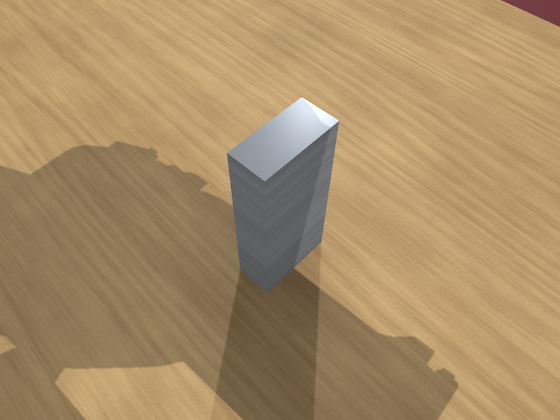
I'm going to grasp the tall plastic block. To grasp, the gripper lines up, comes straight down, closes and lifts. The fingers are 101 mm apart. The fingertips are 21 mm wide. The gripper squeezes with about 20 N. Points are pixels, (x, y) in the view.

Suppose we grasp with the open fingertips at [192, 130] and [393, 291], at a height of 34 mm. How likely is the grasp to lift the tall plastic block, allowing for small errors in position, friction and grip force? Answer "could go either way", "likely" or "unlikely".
likely
